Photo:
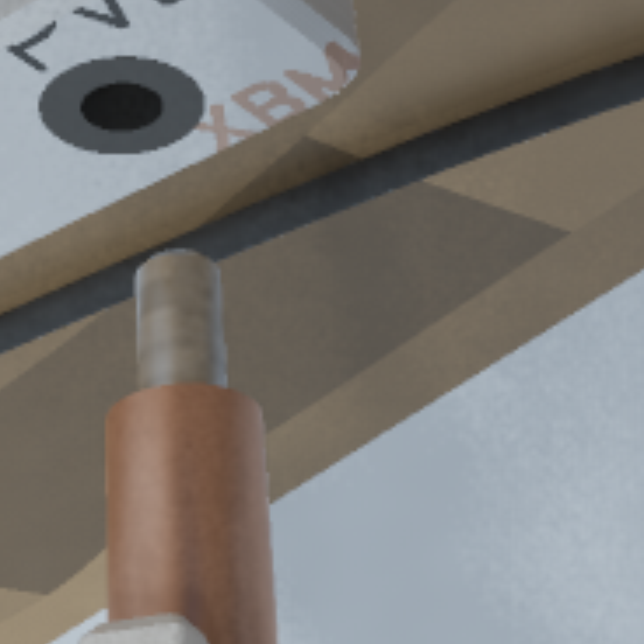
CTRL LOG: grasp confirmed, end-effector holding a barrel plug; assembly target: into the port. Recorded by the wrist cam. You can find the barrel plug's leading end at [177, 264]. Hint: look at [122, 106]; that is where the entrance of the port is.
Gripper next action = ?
Move the barrel plug 3.4 mm left and 1.6 mm farther from the camera. Then slide it straight in.
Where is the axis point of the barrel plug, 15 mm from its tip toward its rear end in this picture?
[186, 482]
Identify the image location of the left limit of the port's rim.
[80, 108]
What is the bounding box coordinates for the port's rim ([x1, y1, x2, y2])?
[80, 82, 163, 130]
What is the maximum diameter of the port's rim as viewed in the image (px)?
83
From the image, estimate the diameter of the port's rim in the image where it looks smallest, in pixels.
49
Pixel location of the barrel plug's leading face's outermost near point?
[177, 249]
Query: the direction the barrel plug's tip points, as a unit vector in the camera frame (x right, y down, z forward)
[-0.04, -0.79, 0.62]
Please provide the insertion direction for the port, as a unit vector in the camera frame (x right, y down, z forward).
[-0.04, -0.79, 0.62]
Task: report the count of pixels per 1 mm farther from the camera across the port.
8.5
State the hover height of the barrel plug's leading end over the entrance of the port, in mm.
13.9
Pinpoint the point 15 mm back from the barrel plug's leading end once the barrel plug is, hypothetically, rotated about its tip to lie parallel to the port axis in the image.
[186, 482]
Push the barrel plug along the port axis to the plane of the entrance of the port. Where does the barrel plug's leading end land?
[170, 91]
